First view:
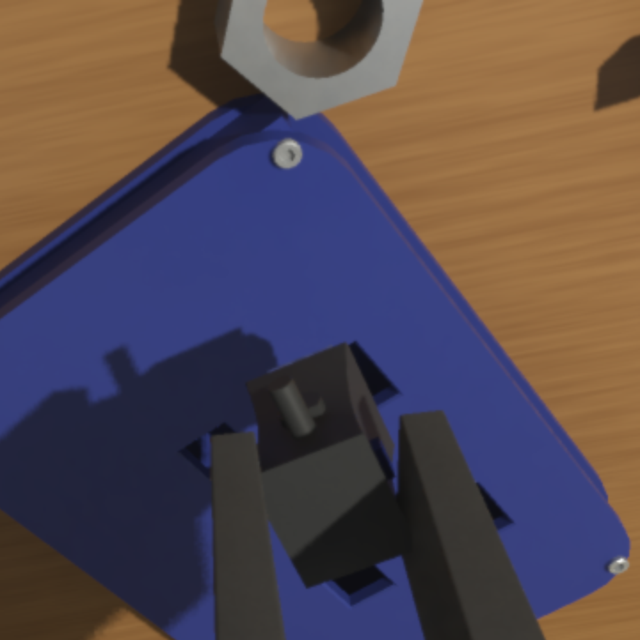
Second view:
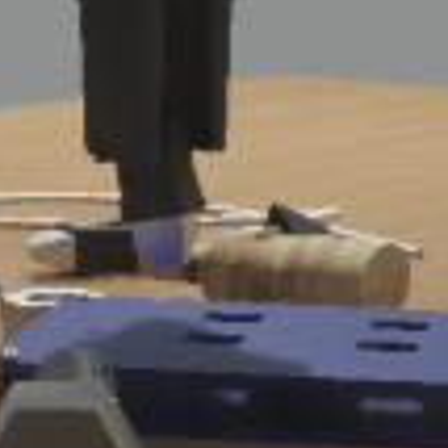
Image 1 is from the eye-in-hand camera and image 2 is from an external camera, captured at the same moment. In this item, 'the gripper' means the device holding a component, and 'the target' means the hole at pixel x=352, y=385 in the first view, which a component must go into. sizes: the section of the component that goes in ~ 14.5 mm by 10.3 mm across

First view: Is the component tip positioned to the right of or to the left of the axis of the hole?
left
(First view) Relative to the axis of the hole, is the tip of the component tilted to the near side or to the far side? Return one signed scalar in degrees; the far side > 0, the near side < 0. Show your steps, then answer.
If it were straight, the component would be seen about 39° from end-on
It's seen about 28° from end-on
Its rear end leans 39 - 28 = 11° to the near side, so its tip points to the far side
Answer: 11
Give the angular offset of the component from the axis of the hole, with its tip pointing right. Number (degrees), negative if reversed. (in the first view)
2
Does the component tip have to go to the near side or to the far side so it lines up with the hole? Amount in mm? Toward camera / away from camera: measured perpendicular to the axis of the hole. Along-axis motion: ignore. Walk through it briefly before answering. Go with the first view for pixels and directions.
The first view: tip at (315, 373), hole at (352, 385)
The second view: tip at (173, 265), hole at (232, 317)
Let g be the gap along the axis, d the offset away from the first view's camera, and s the offset to the right in the first view
s ≈ -5.3 mm
In the first view it looks -3.2 mm out along the axis: 0.64 g + 0.76 d + 0.02 s = -3.2
In the second view it looks 13.5 mm out along the axis: 0.98 g - 0.1 d + 0.16 s = 13.5
Solving: g = 13.1 mm, d = -15.1 mm
Answer: far side, 15.1 mm
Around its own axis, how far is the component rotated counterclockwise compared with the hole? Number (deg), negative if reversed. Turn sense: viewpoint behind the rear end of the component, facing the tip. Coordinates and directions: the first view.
-12
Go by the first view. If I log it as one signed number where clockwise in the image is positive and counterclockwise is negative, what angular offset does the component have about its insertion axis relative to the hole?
12°
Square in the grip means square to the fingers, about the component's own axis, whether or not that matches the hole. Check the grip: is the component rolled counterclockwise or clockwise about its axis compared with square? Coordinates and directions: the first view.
counterclockwise
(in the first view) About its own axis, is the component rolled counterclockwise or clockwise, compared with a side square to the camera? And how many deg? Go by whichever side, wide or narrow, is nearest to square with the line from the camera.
counterclockwise, 16°
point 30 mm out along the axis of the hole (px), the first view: (385, 507)
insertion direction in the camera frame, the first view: [-0.06, -0.65, 0.76]
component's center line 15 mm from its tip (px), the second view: (162, 208)
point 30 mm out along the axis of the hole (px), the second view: (233, 203)
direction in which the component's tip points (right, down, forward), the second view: [0.18, 0.98, 0.12]
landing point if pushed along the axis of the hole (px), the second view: (172, 314)
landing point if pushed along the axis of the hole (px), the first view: (304, 325)
